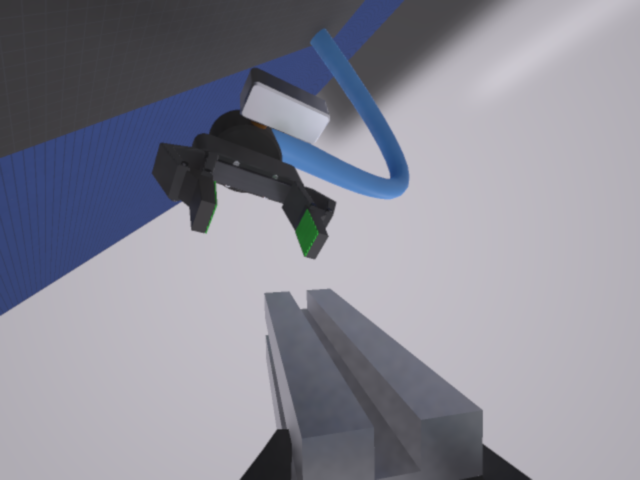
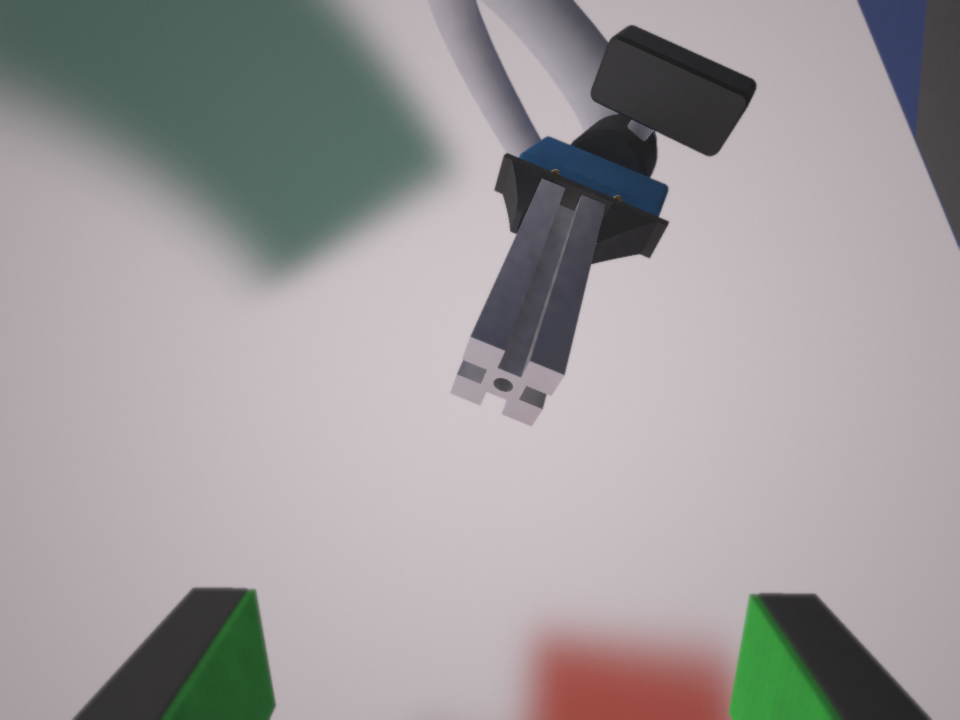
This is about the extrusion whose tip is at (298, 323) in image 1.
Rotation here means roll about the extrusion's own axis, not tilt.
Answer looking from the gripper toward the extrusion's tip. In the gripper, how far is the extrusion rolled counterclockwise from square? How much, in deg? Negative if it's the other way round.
4
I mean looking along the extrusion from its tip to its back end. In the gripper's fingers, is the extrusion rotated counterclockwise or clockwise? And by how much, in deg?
4° clockwise
